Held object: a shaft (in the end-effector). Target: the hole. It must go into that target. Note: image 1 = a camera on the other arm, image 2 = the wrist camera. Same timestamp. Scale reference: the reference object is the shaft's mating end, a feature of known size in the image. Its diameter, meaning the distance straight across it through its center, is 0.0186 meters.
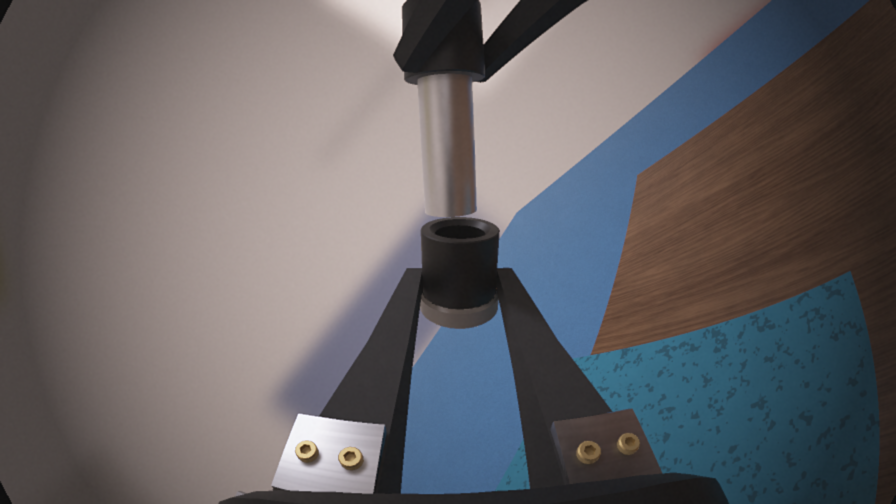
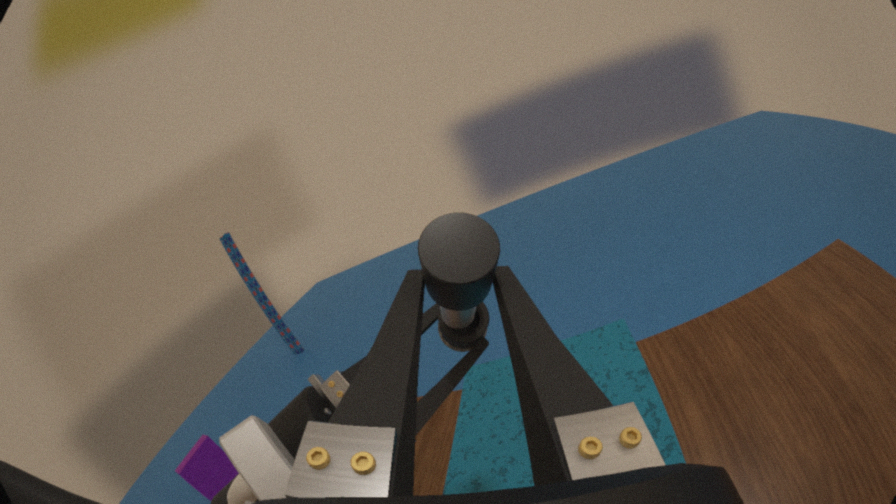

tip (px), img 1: (450, 210)
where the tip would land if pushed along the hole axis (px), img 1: (450, 229)
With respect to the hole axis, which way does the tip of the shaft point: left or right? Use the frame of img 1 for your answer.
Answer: right
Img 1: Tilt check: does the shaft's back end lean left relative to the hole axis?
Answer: yes
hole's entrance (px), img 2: (463, 317)
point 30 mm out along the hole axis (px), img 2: (465, 304)
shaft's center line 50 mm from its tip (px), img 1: (444, 70)
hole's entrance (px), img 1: (460, 228)
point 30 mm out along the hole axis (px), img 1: (461, 146)
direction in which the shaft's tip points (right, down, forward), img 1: [0.04, 0.94, 0.35]
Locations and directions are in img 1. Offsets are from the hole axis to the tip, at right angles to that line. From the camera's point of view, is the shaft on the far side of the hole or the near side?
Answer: The near side
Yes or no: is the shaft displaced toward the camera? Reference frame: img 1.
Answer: Yes
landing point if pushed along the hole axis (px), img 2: (457, 315)
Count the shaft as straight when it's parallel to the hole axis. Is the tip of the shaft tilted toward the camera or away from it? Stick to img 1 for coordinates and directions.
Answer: toward
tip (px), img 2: (457, 312)
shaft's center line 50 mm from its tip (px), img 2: (458, 276)
